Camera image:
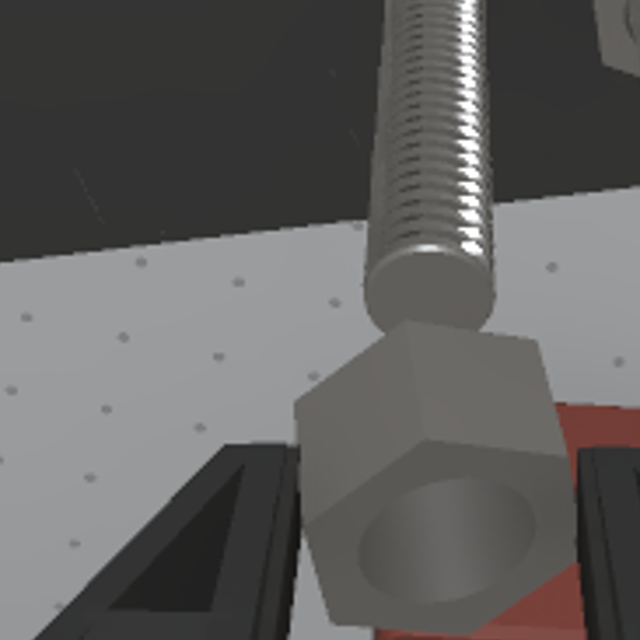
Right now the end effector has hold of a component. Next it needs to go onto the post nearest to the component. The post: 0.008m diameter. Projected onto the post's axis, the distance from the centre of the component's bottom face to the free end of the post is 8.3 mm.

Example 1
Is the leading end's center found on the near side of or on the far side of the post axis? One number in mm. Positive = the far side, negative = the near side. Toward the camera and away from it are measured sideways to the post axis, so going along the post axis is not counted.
-0.7
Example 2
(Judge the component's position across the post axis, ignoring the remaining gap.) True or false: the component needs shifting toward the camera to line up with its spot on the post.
False
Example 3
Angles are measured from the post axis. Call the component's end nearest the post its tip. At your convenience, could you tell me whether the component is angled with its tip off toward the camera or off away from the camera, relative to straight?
Toward
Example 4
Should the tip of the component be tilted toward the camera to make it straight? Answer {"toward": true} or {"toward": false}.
{"toward": false}
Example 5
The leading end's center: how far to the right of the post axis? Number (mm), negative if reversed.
0.0
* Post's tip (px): [429, 300]
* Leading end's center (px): [426, 414]
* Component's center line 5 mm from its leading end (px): [441, 505]
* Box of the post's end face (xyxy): [363, 248, 494, 350]
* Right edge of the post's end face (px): [494, 301]
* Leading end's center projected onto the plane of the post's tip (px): [428, 290]
